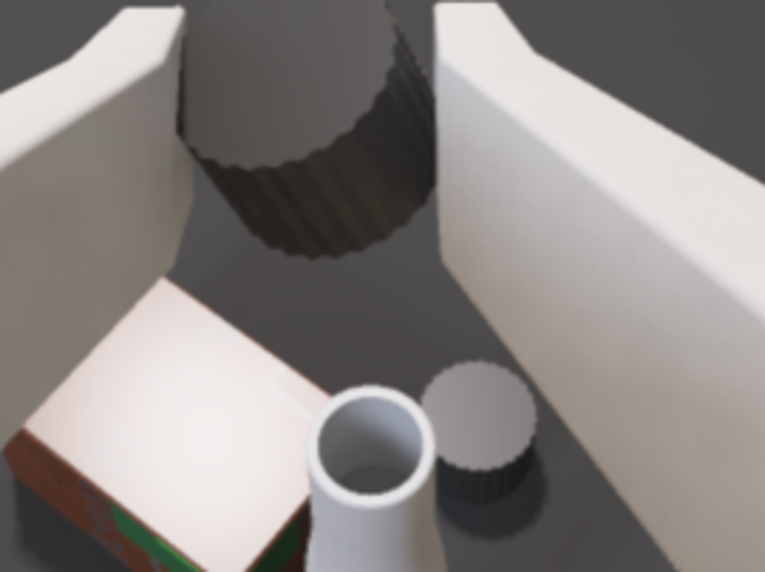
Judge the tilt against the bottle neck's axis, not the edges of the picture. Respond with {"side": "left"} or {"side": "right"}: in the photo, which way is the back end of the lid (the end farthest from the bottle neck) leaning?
{"side": "left"}

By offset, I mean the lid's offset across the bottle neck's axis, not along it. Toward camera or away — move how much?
4.5 mm toward the camera.

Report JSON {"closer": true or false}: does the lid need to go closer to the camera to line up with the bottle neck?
{"closer": true}

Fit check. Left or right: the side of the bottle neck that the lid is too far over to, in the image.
Left

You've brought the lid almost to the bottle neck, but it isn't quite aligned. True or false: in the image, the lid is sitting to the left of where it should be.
True

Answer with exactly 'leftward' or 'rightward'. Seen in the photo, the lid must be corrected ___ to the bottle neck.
rightward
